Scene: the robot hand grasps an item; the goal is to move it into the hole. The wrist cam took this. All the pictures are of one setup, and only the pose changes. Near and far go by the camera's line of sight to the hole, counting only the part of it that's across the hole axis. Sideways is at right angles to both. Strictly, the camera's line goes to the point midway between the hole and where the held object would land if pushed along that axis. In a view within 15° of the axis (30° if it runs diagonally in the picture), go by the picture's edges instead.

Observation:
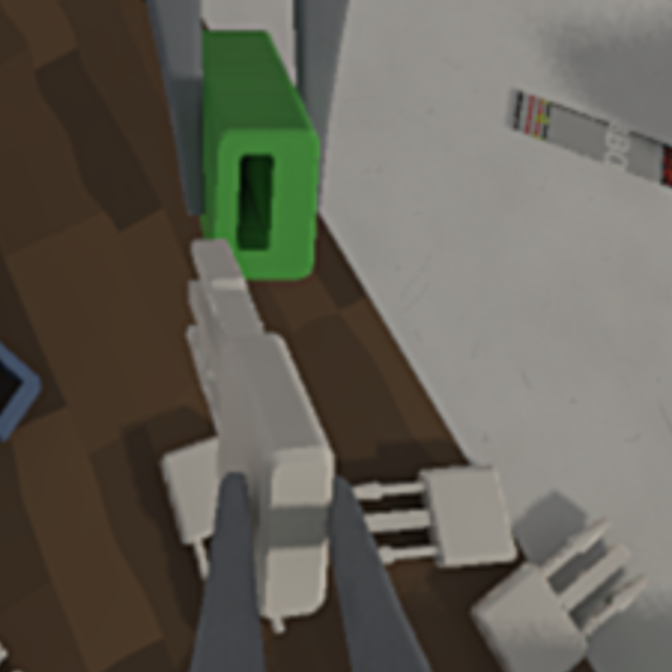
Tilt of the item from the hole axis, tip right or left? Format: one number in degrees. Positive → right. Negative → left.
-6

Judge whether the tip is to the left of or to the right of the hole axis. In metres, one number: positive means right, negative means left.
-0.012

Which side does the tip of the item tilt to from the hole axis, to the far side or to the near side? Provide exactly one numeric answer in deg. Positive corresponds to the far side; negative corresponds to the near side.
-2

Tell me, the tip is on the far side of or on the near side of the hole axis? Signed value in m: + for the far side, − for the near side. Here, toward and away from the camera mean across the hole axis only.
-0.003

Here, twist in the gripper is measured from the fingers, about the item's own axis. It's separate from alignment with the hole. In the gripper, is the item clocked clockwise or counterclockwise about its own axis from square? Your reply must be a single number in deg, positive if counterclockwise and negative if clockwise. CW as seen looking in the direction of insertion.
0

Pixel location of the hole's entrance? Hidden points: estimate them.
(255, 202)

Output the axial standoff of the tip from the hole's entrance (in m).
0.026 m

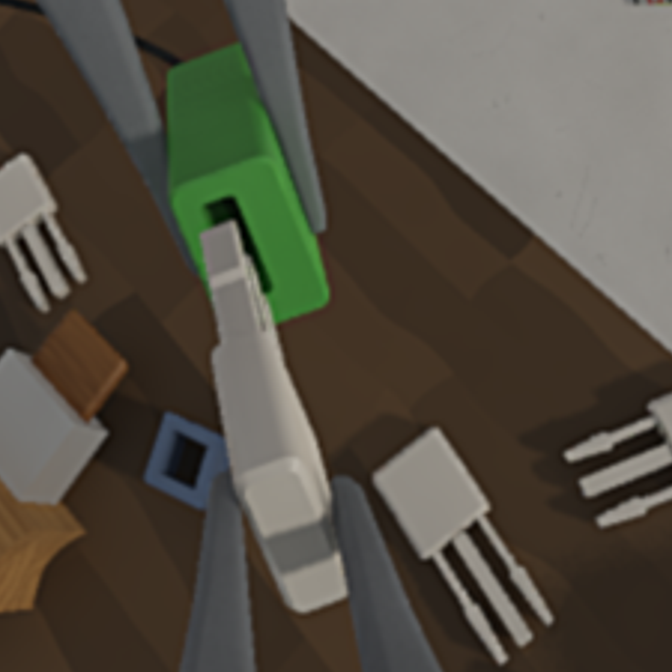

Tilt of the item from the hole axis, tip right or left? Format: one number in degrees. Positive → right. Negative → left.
-4

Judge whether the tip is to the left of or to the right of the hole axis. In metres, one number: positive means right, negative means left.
-0.001

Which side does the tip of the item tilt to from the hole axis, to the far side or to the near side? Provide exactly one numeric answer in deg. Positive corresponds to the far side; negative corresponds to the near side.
-6

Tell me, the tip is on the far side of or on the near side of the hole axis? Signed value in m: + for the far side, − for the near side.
-0.003

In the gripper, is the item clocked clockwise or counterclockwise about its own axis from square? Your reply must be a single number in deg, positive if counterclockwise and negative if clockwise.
23

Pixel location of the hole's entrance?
(237, 248)

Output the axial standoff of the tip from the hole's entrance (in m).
0.010 m

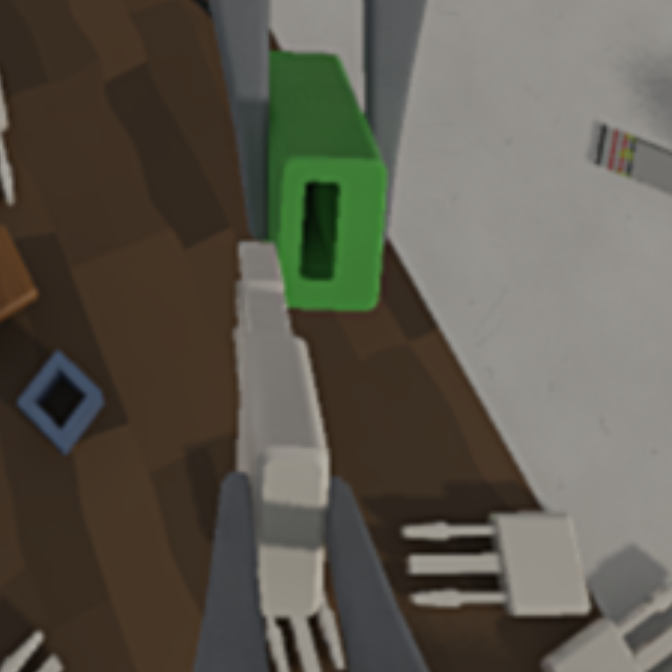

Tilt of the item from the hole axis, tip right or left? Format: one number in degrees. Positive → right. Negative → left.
0

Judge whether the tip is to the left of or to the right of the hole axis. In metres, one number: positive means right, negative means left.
-0.013

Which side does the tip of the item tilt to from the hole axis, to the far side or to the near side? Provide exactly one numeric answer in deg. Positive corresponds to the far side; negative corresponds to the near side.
0

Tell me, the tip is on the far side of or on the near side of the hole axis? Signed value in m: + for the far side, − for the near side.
-0.006

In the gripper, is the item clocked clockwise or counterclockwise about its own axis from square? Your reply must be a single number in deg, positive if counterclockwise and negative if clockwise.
0

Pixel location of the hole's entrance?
(319, 231)

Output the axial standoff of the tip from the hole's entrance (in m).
0.023 m

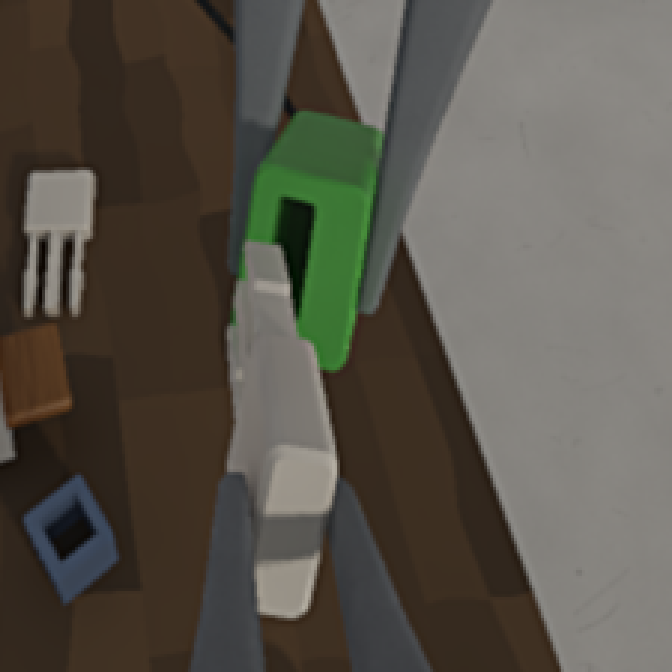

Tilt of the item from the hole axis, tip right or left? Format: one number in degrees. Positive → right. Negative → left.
-19

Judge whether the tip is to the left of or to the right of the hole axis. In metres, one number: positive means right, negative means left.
-0.003

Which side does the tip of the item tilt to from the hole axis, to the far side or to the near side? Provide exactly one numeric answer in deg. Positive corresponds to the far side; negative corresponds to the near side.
-8

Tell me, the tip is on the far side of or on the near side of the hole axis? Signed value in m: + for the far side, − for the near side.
0.005

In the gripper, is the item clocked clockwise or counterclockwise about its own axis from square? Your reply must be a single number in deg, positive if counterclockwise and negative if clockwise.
-8

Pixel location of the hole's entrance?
(288, 258)

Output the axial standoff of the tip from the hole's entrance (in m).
0.006 m

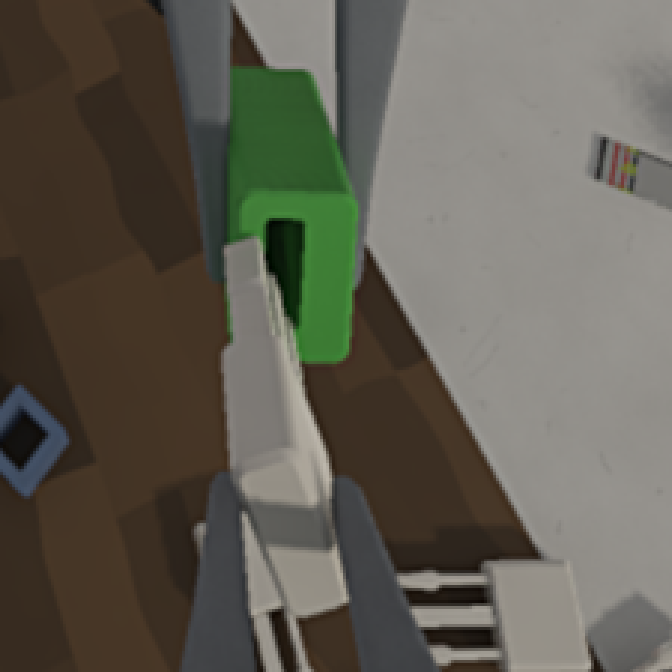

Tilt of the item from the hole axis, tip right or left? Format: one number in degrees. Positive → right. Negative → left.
0

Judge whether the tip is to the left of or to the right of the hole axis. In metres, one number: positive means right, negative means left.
-0.004

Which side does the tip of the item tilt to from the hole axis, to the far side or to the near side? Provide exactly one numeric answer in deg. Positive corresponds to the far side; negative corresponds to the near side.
-1

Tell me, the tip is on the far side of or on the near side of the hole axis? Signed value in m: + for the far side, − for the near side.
0.001

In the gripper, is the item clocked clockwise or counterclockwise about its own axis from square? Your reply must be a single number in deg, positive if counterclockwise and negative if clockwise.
22

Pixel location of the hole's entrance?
(282, 274)

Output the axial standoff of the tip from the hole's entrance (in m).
0.000 m

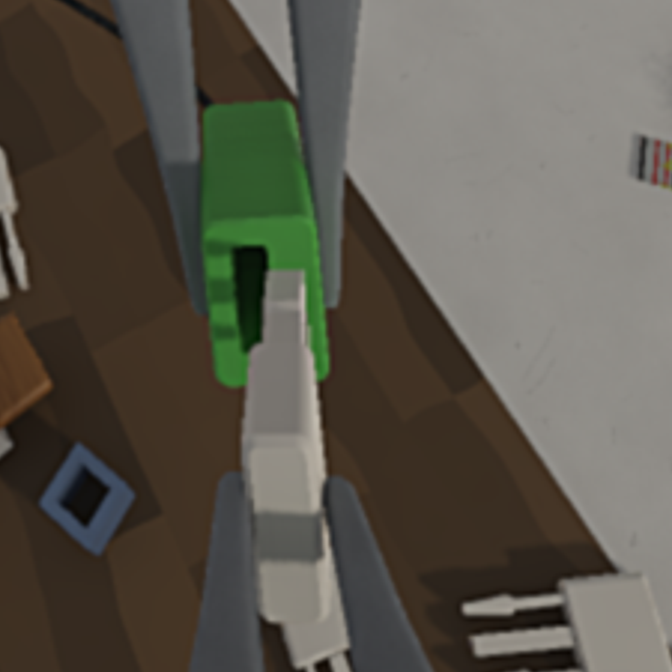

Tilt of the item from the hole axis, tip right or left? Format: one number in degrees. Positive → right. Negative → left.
4

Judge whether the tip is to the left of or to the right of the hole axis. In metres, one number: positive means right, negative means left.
0.006

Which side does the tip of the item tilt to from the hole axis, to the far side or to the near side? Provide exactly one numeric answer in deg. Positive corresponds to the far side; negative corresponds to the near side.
5

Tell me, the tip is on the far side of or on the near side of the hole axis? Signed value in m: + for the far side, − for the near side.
-0.001

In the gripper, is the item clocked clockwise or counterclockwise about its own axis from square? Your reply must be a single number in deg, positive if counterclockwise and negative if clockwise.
8

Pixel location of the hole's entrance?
(253, 299)

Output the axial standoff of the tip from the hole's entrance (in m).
0.008 m

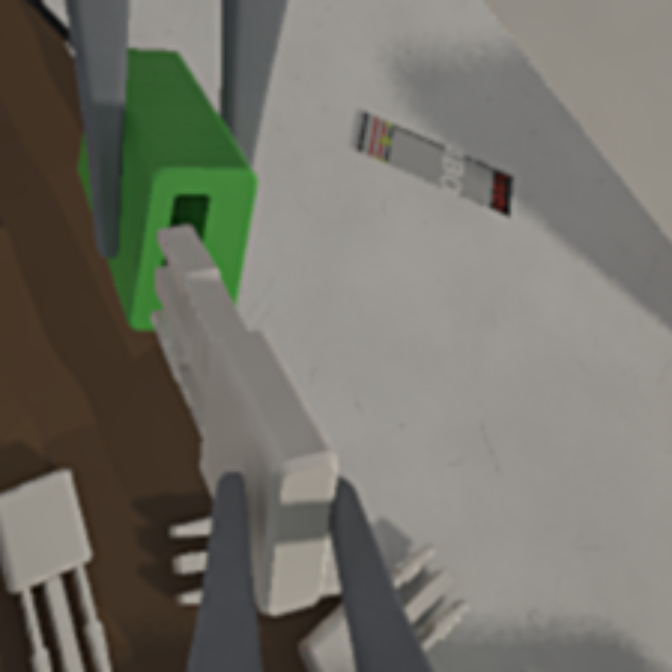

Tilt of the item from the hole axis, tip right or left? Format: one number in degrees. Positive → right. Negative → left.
-3

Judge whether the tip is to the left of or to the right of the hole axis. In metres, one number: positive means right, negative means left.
-0.004

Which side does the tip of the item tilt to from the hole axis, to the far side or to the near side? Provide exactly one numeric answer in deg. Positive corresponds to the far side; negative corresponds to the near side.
-6

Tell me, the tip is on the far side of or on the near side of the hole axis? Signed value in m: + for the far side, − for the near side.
-0.004

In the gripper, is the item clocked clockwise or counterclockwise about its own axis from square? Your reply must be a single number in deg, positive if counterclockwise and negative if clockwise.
-1

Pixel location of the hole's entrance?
(183, 247)

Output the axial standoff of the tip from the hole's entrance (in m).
0.009 m

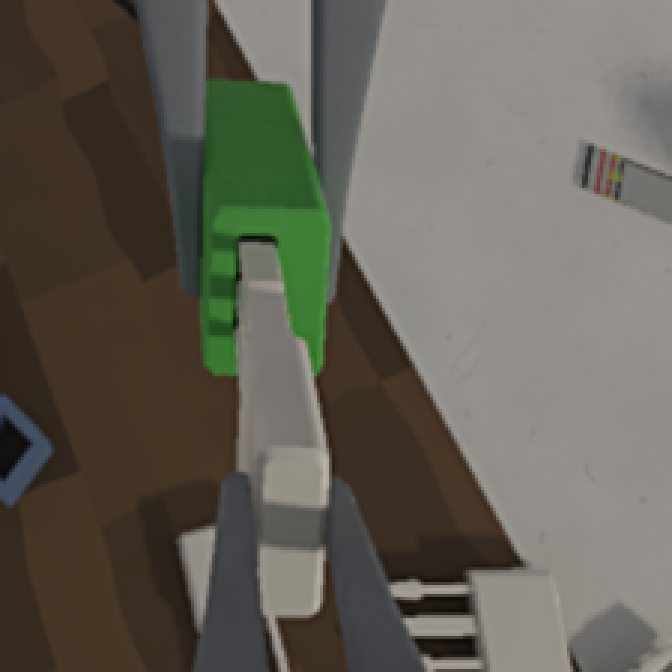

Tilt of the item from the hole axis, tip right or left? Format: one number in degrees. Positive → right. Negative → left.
0

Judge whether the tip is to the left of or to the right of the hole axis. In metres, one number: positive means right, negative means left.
0.000

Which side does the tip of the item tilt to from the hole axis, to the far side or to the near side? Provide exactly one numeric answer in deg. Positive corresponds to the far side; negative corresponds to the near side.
0

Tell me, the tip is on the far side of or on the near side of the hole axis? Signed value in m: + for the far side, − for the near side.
0.000

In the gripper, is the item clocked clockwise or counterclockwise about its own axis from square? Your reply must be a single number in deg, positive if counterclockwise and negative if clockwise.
0

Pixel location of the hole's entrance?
(254, 290)

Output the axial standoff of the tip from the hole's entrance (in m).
0.000 m
